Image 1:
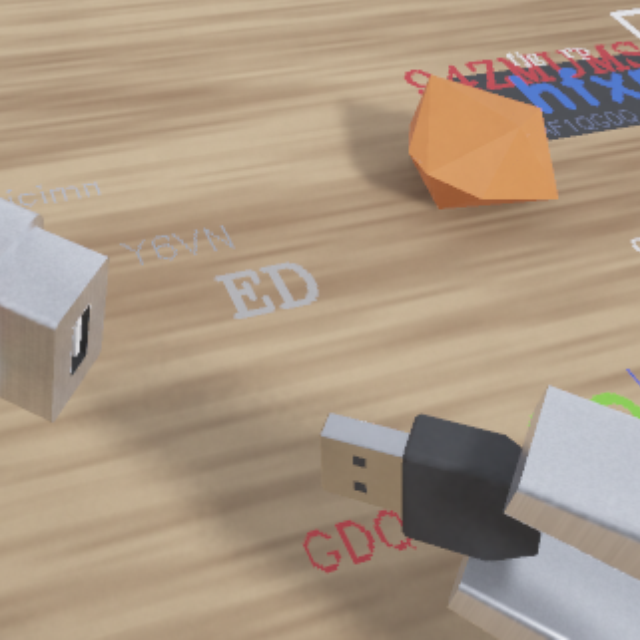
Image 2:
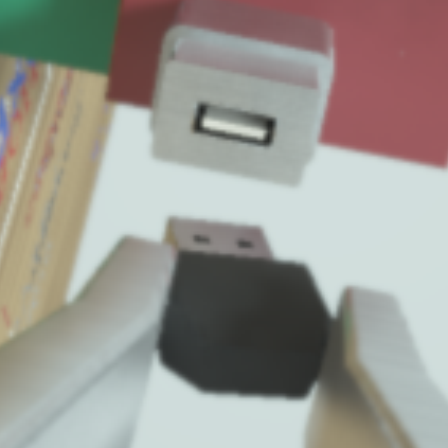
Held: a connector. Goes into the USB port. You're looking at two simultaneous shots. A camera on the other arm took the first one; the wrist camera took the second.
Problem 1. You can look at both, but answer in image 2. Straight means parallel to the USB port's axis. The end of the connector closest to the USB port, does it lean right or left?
It leans left.
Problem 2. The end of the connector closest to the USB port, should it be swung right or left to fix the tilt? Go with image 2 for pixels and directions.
It should be swung right.
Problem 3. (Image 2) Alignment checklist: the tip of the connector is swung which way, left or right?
left
